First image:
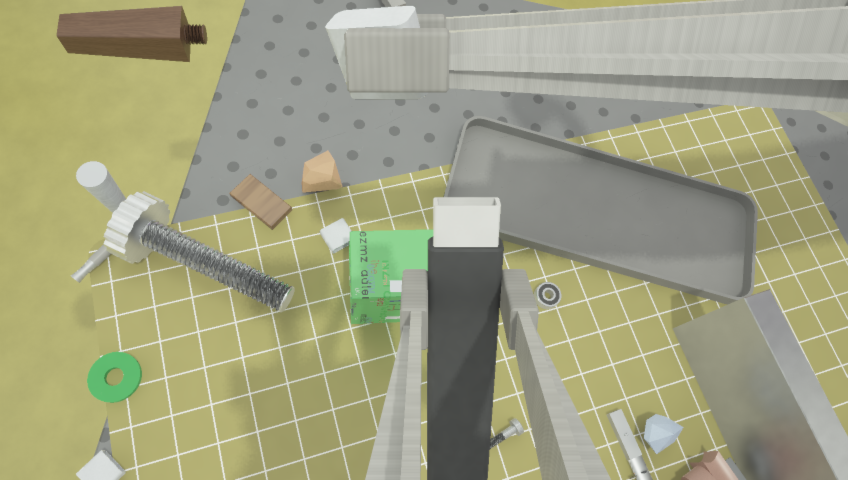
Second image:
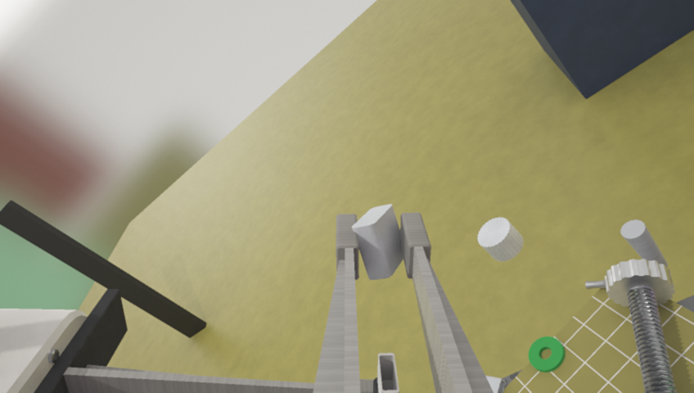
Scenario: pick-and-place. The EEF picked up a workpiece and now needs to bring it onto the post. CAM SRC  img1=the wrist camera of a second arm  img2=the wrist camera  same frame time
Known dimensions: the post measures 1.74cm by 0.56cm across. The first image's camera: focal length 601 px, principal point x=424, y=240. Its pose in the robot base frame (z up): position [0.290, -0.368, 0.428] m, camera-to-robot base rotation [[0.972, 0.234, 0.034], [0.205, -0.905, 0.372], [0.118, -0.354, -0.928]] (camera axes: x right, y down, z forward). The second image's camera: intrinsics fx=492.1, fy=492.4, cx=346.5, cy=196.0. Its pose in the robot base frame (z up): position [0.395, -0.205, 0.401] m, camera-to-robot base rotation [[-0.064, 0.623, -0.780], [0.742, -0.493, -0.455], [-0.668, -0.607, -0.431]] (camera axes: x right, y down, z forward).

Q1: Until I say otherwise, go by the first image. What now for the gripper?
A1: Tilt the workpiece's rear end 13° right and 18° away from the camera, pivoting on its leading end. Twist it 22° counterclockwise, as seen from its rear end. Shift the workpiece 19.0 mm right and 1.1 mm toward the camera. Then guide it straight on.
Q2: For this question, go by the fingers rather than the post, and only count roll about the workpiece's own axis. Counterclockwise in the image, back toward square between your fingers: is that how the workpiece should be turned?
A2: Yes
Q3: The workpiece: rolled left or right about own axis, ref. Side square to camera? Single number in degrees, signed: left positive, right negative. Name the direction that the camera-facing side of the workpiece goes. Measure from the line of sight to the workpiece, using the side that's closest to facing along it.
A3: +32
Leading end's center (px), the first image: x=392, y=89
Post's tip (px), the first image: x=466, y=201
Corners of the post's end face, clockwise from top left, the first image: x=433, y=197, x=498, y=197, x=501, y=206, x=433, y=206
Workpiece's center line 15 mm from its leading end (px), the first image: x=374, y=32
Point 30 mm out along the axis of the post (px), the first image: x=471, y=87
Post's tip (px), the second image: x=388, y=372
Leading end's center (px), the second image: x=388, y=266
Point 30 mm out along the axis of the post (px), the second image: x=390, y=298
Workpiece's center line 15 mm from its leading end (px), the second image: x=375, y=225
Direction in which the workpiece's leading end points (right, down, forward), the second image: [0.31, 0.93, 0.19]
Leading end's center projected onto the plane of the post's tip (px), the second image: x=387, y=332
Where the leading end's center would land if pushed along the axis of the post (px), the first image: x=394, y=199
